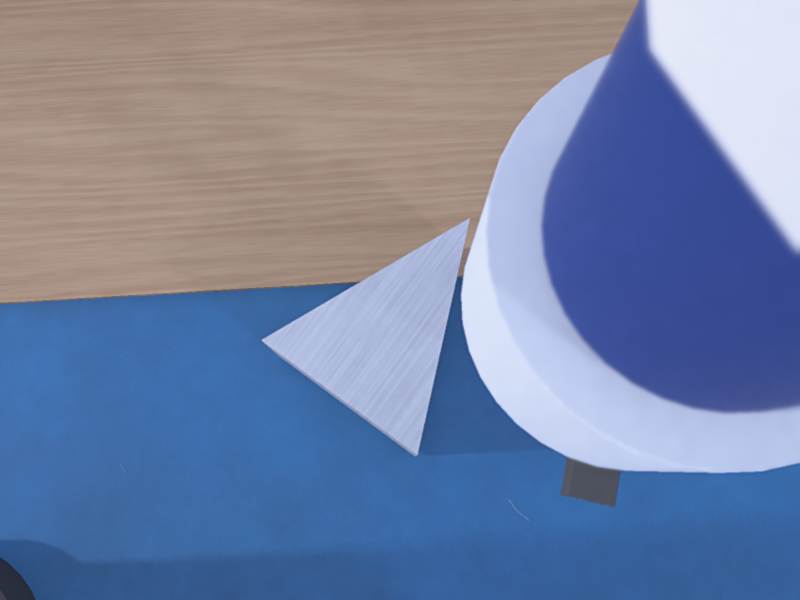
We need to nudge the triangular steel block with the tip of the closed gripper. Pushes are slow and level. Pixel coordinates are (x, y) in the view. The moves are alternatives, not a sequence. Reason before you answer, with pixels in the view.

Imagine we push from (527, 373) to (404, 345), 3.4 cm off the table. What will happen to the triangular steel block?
Center of mass: (384, 343)
Looking along the push, its line passes 0.1 cm left of the center of mass.
That leaves almost no lever to turn it.
Answer: It slides along with almost no turn.

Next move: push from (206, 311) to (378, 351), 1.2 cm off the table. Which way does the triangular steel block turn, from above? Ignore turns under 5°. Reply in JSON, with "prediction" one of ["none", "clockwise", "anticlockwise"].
Center of mass: (384, 343)
Looking along the push, its line passes 0.2 cm right of the center of mass.
The fingertip meets that side 46° from head-on, so it slides along it, and the force ends up right of the center of mass.
That turns it counterclockwise.
Answer: {"prediction": "anticlockwise"}

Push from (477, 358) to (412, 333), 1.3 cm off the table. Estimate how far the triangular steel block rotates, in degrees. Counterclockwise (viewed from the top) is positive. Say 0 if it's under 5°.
Center of mass: (384, 343)
Looking along the push, its line passes 1.0 cm right of the center of mass.
Pushing on the right turns it counterclockwise.
Answer: 8
